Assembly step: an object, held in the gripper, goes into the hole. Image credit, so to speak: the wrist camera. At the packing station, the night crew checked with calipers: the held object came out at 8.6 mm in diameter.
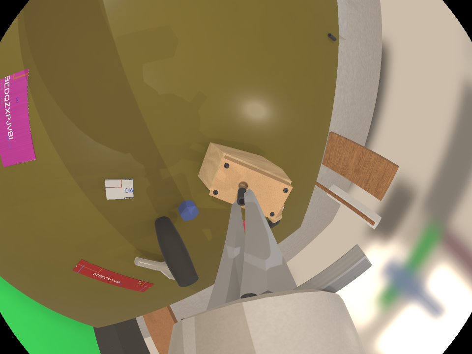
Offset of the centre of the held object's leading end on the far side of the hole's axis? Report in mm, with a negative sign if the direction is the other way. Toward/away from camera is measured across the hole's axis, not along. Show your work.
Leading end at [242, 191], hole at [243, 186]
Gap along the axis ≈ 3.0 mm
Pushed straight in, it lands at [242, 190]
Its miss has a component of 4.1 px to the far side
Scale that way ≈ 0.95 px/mm
Offset = 4.1 / 0.95 = 4.3 mm
So: 4.3
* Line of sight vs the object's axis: 23°
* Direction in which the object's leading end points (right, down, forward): [0.05, -0.32, 0.95]
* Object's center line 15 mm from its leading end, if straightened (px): [242, 198]
